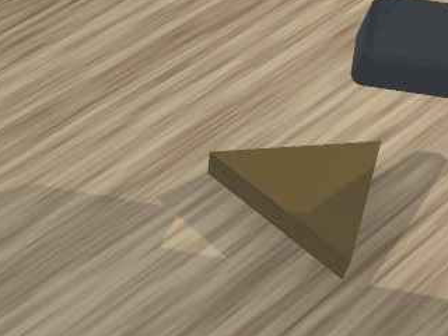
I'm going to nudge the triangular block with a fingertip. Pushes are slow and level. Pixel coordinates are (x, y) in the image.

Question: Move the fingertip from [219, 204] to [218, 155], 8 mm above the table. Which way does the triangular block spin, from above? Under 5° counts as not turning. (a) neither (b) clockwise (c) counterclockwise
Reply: b
